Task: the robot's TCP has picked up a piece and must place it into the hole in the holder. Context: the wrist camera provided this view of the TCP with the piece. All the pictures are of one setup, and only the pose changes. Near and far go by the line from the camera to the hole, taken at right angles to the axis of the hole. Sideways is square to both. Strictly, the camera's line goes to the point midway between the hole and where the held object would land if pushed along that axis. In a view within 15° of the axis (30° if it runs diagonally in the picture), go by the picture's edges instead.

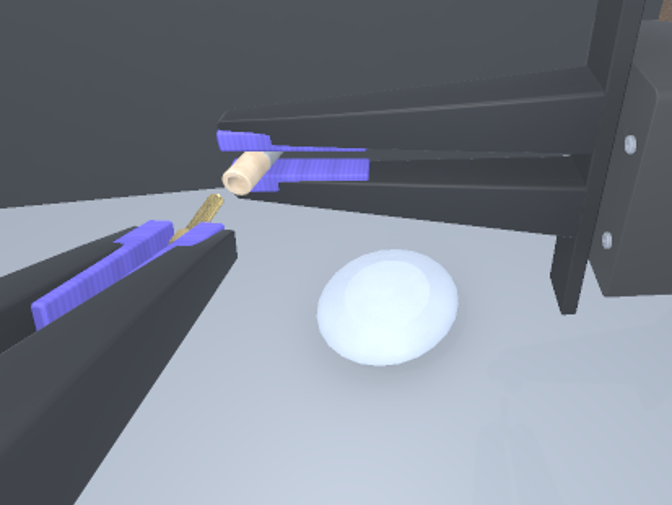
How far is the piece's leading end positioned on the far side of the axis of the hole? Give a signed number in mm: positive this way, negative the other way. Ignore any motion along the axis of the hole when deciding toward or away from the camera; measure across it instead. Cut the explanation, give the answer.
3.8
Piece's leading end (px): x=216, y=199
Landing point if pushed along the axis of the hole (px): x=225, y=189

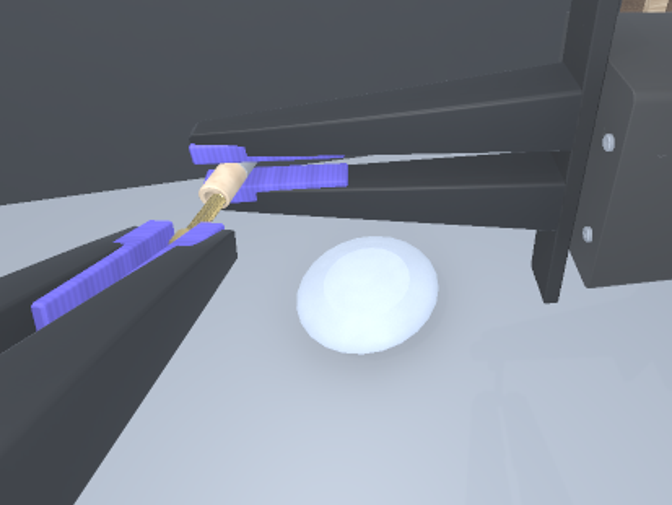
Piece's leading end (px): x=218, y=199
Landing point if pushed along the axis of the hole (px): x=219, y=198

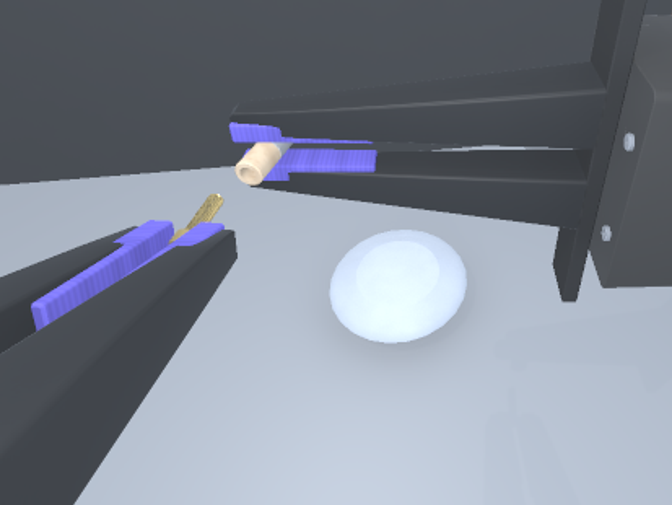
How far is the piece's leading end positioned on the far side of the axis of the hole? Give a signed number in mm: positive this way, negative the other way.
2.0
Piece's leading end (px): x=216, y=199
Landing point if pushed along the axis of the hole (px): x=238, y=174

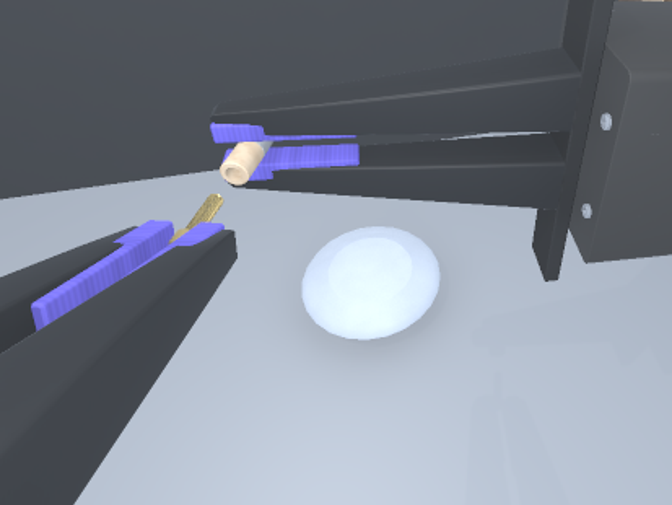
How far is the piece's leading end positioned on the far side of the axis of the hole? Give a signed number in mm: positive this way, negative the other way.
0.0
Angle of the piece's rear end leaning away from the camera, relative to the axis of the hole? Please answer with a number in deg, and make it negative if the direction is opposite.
0.0
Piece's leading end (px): x=216, y=199
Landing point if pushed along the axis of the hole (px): x=233, y=174

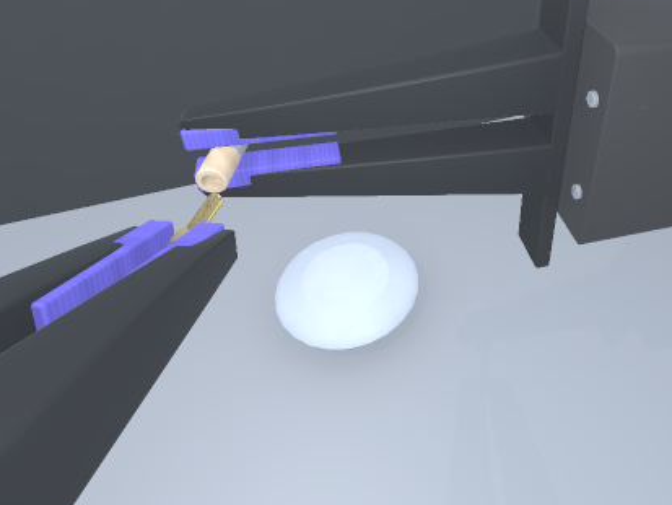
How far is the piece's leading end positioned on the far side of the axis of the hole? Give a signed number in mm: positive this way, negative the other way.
2.2
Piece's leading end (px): x=216, y=199
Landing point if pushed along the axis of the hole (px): x=219, y=192

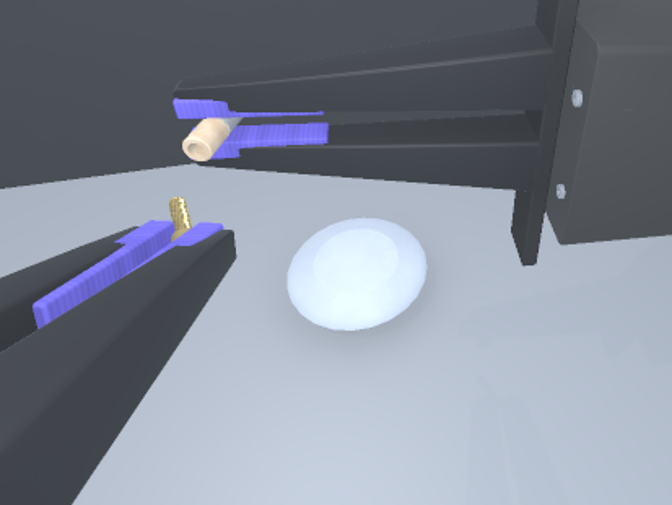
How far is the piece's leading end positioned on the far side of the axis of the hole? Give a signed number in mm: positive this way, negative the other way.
4.5
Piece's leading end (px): x=177, y=202
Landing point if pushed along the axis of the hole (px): x=203, y=169
